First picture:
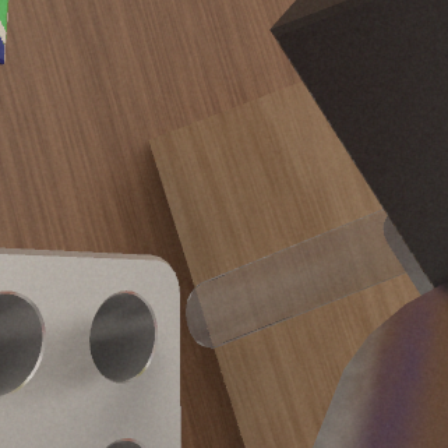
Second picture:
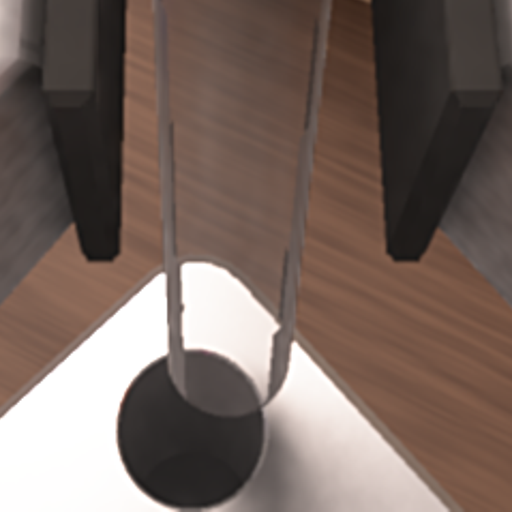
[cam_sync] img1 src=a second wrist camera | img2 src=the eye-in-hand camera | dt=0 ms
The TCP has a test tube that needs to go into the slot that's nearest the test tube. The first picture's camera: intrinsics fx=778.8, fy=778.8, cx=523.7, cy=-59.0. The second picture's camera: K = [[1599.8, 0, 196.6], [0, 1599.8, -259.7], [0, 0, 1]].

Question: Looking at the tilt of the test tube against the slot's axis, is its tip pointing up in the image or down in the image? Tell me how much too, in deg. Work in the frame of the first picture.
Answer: Down, 4°
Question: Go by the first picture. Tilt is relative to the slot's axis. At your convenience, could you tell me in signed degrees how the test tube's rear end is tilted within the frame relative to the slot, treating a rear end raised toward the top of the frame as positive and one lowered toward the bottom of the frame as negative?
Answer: +4°
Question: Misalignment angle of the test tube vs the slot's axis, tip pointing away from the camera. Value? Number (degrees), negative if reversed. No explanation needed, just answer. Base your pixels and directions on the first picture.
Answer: -5
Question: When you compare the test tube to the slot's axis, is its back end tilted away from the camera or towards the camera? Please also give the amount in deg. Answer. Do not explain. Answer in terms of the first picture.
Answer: Away, 5°
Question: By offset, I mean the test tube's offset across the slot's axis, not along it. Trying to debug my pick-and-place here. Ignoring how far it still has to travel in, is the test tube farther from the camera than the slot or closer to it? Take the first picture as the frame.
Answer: Farther
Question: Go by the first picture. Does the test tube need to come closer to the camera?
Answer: Yes.
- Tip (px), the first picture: (205, 316)
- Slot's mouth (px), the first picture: (125, 335)
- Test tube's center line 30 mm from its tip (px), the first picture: (373, 249)
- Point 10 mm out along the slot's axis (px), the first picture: (176, 319)
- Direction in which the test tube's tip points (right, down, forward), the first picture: [-0.91, 0.40, 0.13]
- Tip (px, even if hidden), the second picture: (228, 357)
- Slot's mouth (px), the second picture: (191, 427)
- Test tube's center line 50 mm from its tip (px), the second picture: (240, 28)
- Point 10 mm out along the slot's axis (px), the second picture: (191, 400)
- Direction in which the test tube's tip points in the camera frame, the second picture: [0.00, 0.67, 0.75]
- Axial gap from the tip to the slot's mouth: 11.8 mm
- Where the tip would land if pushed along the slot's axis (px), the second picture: (226, 393)
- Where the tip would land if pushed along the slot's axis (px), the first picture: (145, 334)
